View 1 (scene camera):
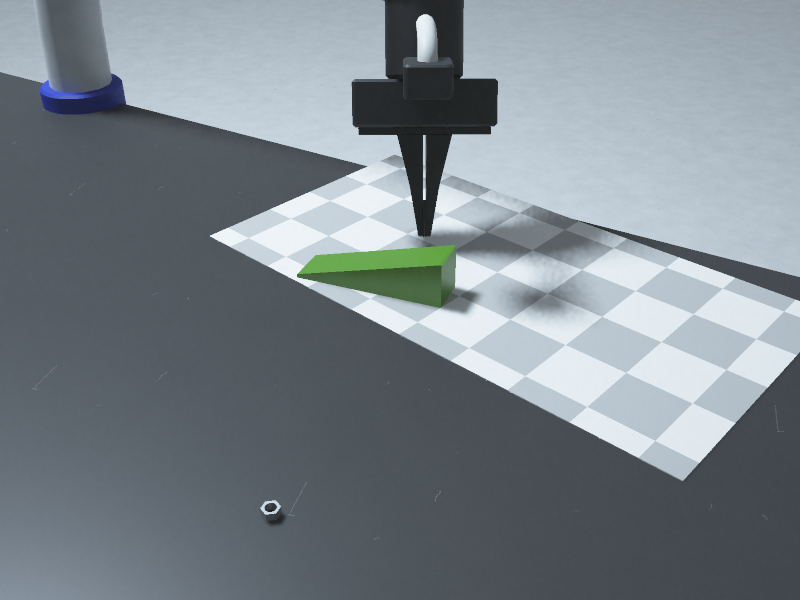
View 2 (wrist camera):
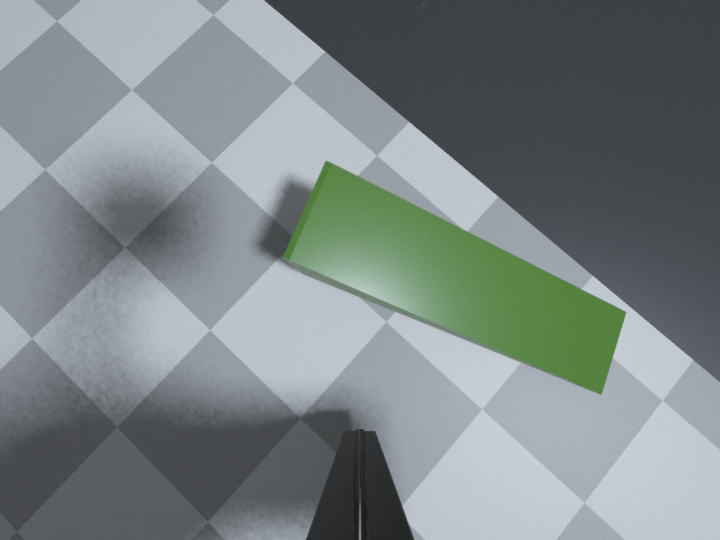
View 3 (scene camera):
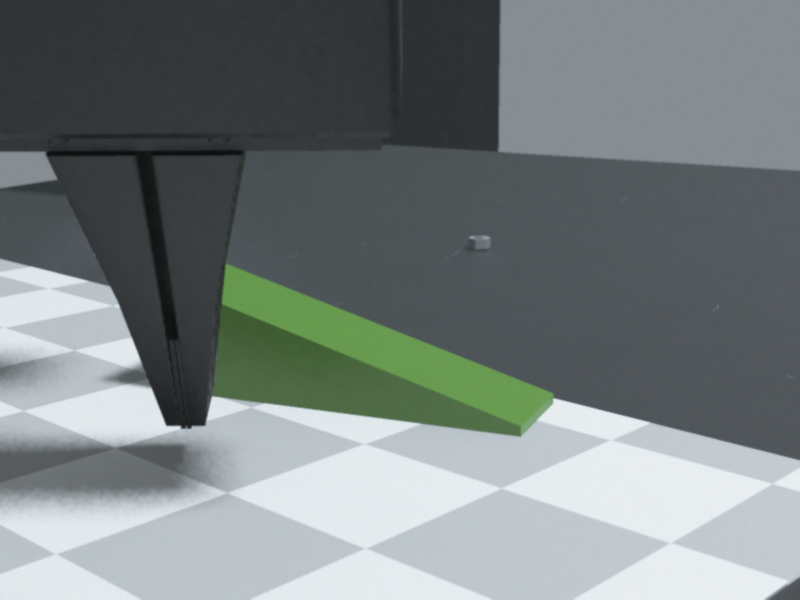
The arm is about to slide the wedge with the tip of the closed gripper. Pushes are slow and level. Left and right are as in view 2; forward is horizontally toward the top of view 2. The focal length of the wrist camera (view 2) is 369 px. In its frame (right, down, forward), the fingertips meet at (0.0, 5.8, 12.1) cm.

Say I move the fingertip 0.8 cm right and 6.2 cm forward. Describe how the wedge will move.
It slides, and turns clockwise by about 20° (seen from above).
